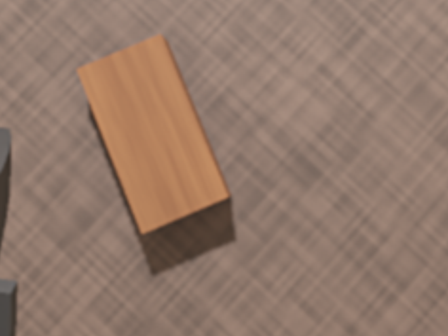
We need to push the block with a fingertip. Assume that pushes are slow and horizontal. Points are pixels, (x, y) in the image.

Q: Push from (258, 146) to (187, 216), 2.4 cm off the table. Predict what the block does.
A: It slides, and turns clockwise by about 30° (seen from above).
